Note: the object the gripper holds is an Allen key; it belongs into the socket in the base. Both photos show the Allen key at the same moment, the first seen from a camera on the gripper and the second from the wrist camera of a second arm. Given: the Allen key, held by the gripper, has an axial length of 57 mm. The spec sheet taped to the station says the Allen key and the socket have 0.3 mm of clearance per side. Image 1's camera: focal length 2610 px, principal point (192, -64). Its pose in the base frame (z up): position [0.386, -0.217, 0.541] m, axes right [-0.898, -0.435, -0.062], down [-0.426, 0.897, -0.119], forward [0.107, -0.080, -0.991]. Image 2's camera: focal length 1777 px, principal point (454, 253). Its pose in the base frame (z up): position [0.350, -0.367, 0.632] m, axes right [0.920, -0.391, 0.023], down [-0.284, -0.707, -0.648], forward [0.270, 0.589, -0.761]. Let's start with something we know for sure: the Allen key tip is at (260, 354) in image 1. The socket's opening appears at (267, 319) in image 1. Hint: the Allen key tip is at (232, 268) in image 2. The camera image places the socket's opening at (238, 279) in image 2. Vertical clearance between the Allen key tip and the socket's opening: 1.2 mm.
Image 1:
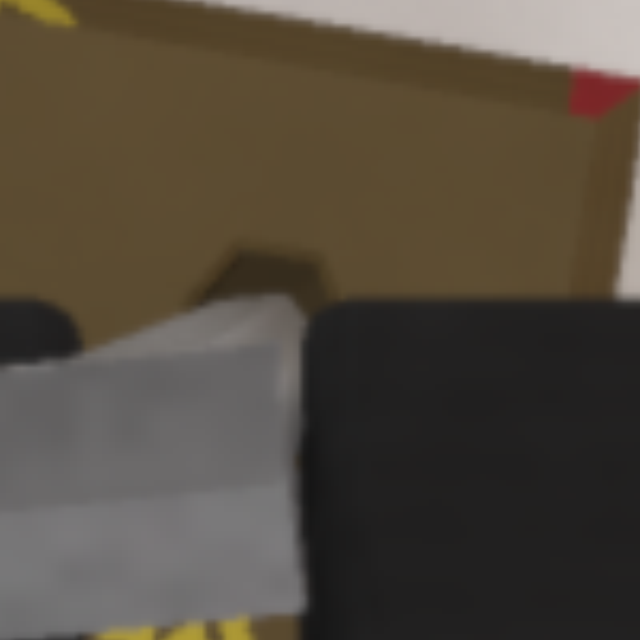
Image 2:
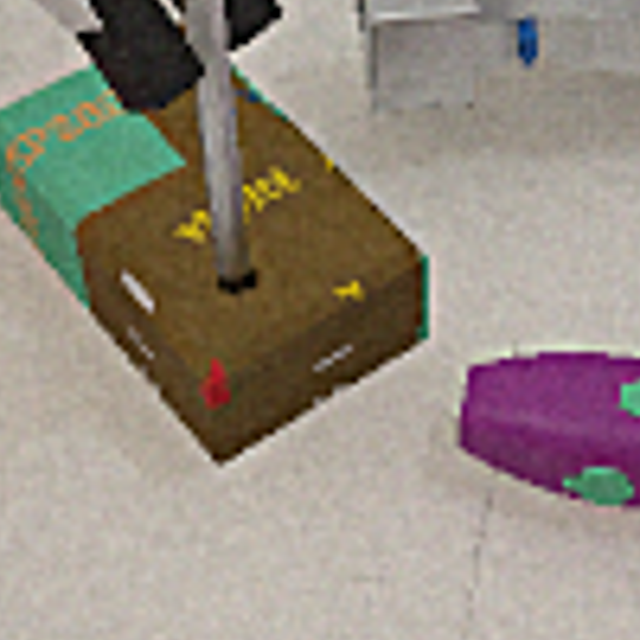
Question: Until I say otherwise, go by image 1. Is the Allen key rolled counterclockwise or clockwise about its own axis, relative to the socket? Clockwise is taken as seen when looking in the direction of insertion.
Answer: counterclockwise
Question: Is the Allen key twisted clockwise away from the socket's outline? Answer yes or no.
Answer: No
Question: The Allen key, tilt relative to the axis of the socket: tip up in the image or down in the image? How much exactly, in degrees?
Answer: 0°
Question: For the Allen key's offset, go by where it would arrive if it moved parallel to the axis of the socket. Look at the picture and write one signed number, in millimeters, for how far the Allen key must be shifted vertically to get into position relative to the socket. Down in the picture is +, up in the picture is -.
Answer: -1.3 mm
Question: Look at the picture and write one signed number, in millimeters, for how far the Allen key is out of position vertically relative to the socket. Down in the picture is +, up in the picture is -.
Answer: +1.3 mm
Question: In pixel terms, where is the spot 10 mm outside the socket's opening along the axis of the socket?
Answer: (257, 327)
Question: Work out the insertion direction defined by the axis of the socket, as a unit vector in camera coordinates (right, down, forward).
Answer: [0.06, 0.12, 0.99]
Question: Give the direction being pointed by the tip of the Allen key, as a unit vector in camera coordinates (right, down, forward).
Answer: [0.06, 0.12, 0.99]
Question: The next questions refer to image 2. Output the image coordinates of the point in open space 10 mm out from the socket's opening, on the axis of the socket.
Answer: (233, 232)
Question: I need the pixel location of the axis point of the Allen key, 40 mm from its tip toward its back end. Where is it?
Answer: (209, 57)
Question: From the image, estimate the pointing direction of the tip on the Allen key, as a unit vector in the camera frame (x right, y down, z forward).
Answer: [-0.02, 0.65, 0.76]
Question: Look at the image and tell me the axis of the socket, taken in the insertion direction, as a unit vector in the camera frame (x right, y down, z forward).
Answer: [-0.02, 0.65, 0.76]
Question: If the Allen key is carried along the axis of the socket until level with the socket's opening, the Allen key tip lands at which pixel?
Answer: (233, 273)
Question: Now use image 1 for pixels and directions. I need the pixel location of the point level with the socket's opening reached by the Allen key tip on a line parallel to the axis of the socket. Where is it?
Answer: (261, 353)
